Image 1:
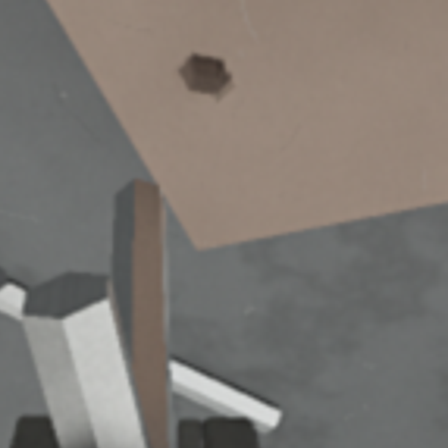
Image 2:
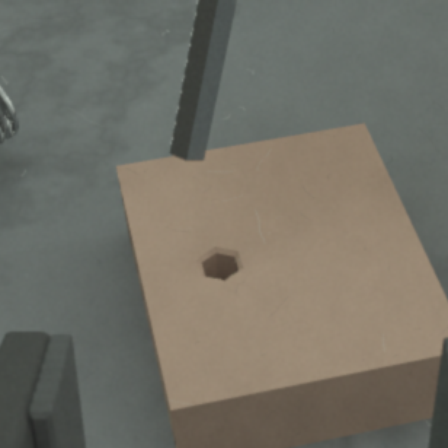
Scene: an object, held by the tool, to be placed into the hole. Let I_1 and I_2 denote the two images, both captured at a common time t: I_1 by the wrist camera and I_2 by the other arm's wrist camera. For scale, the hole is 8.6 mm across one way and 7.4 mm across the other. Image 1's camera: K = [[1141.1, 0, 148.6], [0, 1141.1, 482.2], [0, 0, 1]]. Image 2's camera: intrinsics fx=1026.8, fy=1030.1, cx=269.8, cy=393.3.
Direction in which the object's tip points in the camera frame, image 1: [-0.01, -0.61, 0.79]
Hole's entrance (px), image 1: (203, 78)
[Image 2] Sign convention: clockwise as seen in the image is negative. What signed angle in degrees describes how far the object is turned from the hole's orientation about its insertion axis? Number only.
-13
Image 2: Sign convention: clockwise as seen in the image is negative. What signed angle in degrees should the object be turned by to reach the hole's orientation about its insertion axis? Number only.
13
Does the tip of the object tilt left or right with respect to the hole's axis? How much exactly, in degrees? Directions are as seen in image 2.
Left, 16 deg
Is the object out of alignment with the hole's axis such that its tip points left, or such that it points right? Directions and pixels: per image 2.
Left
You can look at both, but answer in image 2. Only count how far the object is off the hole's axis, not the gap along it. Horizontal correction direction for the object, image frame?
right
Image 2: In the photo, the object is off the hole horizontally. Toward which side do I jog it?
The right side
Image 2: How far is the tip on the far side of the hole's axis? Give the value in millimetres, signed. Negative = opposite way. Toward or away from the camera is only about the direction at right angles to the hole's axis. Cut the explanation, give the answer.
+2.1
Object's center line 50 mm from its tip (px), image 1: (139, 386)
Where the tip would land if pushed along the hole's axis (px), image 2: (198, 258)
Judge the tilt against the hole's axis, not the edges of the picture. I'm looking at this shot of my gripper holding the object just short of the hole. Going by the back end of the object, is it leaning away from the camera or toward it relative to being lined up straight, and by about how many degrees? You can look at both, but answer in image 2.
Away from the camera, 19°
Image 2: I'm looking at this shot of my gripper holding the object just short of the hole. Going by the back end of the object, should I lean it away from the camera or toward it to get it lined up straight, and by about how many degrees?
Toward the camera, 19°
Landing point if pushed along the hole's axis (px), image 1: (172, 72)
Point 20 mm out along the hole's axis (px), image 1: (182, 169)
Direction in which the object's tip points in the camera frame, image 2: [-0.23, 0.82, 0.52]
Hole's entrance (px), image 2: (219, 263)
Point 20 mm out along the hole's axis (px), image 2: (213, 192)
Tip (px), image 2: (186, 155)
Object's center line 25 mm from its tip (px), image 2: (212, 25)
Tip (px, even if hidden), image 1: (140, 201)
